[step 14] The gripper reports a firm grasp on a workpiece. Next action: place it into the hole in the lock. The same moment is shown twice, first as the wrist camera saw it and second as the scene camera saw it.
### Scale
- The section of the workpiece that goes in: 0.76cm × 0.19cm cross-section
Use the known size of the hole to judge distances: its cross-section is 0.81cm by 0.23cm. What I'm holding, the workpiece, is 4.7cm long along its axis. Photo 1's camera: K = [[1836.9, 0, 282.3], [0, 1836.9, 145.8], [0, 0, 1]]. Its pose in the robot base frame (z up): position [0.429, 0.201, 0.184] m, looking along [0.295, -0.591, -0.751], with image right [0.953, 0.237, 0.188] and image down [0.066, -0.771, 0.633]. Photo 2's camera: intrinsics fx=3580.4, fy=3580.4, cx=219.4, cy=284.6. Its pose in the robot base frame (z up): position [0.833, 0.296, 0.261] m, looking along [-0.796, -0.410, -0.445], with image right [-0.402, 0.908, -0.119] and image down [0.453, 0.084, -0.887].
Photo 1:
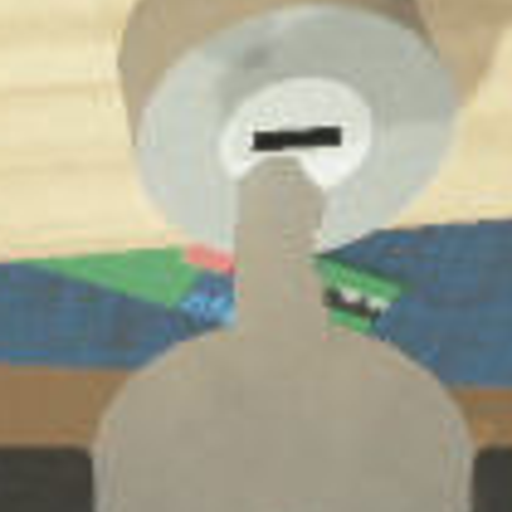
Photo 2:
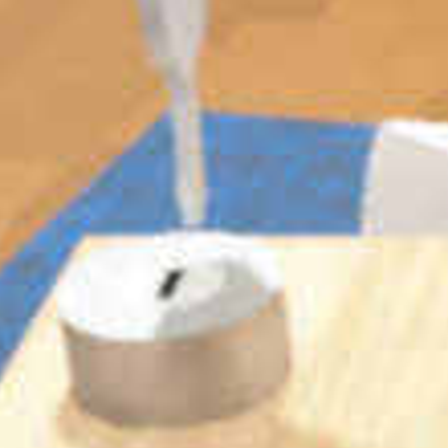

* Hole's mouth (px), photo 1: [297, 138]
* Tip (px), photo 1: [282, 163]
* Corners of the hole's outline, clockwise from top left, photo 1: [253, 131], [342, 125], [340, 145], [251, 152]
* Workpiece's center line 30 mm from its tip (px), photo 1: [282, 434]
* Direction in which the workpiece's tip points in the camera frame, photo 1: [0.00, -0.64, 0.77]
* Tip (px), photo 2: [193, 224]
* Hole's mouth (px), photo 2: [170, 284]
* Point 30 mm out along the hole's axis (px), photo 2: [139, 65]
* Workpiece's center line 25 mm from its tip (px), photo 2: [176, 28]
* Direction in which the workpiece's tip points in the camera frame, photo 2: [0.08, 0.96, 0.27]
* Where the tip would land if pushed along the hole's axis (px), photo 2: [200, 274]
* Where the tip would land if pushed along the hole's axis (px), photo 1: [267, 112]

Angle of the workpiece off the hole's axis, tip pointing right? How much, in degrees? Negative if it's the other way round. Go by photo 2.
-3

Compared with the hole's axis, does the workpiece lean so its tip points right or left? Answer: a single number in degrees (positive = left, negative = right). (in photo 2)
+3

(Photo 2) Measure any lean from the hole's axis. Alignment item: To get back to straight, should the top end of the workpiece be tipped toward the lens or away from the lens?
The top end should be tipped 11° toward the lens.

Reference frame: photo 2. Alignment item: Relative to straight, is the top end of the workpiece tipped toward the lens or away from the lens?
The top end is tipped 11° away from the lens.

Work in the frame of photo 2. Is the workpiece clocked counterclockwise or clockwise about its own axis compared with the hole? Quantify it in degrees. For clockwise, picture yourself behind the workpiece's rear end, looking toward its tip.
Counterclockwise, 3°

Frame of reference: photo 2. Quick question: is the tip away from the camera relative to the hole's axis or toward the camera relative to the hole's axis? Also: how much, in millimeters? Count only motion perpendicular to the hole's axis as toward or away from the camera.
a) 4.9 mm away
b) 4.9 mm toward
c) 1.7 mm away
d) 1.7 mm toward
c

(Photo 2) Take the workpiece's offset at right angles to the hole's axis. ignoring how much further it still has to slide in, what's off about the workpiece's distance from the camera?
it's too far
